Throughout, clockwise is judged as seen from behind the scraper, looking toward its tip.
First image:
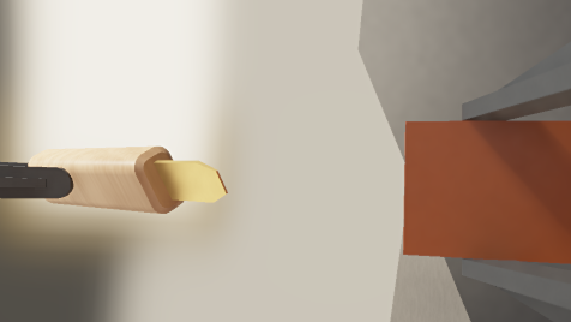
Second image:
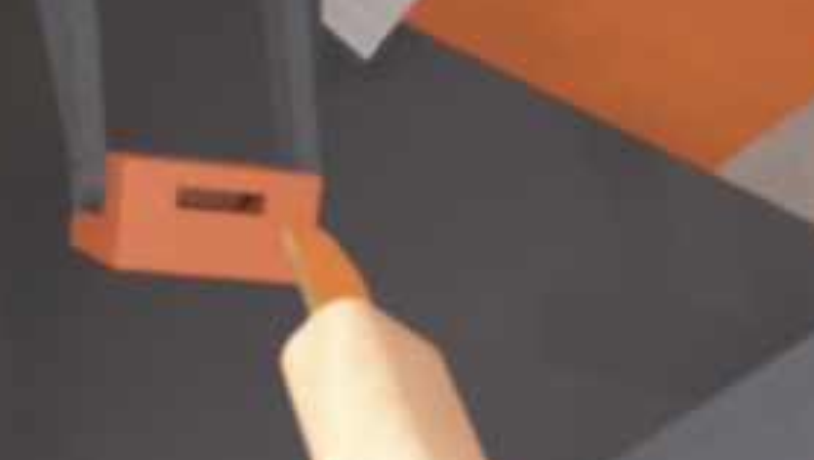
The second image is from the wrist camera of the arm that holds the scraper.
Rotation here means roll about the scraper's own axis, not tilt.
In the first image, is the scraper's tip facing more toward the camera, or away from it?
toward

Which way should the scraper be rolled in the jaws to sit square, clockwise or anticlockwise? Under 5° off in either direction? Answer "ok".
anticlockwise

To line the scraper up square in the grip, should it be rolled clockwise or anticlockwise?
anticlockwise
